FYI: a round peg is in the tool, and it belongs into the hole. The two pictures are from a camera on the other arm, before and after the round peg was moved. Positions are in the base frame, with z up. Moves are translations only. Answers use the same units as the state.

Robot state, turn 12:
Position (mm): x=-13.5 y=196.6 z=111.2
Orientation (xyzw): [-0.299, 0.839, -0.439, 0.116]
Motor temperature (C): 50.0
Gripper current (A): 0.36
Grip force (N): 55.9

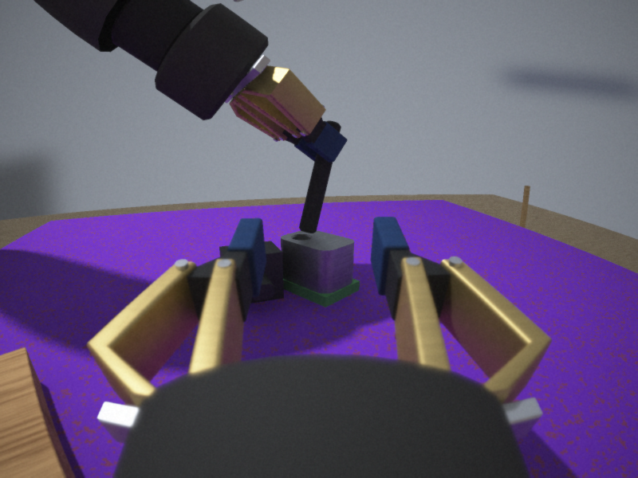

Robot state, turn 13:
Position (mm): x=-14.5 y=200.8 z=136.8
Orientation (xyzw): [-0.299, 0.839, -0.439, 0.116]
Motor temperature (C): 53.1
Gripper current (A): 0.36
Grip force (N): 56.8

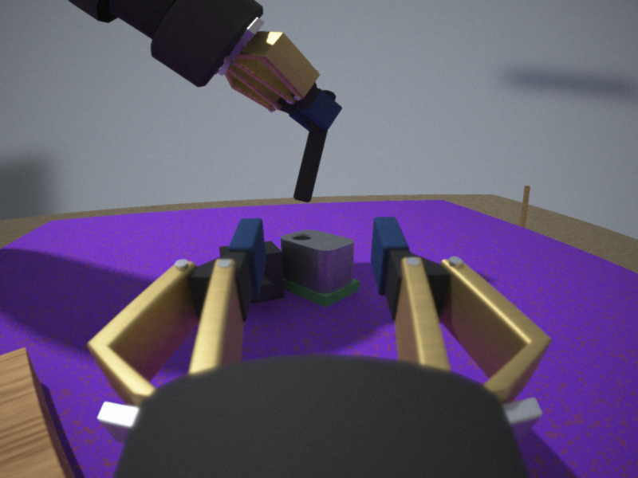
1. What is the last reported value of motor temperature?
53.1 C
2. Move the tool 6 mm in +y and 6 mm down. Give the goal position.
x=-14.5 y=206.8 z=130.8
